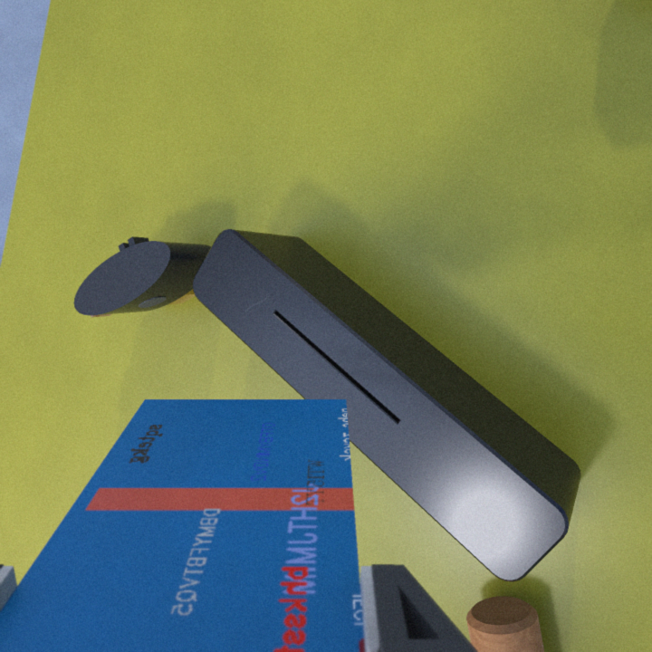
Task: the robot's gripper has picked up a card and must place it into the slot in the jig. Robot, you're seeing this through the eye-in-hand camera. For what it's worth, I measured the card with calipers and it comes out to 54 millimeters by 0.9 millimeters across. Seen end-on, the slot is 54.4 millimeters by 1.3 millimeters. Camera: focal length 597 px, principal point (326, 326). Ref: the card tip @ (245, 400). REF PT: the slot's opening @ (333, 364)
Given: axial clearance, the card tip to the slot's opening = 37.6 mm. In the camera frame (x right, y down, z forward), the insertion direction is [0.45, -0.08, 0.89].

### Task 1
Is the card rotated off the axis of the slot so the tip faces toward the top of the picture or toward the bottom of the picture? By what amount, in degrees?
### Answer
21 degrees up
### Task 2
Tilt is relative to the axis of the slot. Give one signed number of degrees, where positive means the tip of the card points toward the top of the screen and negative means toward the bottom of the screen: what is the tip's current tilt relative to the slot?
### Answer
21
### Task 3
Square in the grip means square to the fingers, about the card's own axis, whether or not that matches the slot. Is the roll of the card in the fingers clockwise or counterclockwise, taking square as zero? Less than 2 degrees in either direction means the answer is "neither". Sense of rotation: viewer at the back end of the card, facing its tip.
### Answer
neither
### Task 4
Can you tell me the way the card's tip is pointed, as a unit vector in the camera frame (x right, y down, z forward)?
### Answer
[0.00, -0.31, 0.95]
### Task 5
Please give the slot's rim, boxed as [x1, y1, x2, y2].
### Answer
[275, 312, 396, 420]
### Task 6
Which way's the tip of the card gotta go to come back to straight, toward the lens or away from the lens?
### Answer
Toward
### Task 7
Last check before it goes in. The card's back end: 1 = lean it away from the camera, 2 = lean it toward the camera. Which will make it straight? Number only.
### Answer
1
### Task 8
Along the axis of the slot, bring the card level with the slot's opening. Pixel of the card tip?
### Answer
(311, 378)
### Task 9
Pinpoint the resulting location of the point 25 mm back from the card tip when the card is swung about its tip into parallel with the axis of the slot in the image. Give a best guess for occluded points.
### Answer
(184, 420)
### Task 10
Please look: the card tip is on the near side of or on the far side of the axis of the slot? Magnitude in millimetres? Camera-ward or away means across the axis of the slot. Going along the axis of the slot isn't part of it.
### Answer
9.2 mm to the far side
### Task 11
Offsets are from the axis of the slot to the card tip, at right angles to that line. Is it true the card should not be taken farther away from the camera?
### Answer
Yes
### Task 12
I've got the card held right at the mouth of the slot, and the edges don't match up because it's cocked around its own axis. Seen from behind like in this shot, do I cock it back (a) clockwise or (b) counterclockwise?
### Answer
a
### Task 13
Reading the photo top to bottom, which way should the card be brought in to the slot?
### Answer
Toward the top
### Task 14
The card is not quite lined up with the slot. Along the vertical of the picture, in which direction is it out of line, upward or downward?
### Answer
Downward
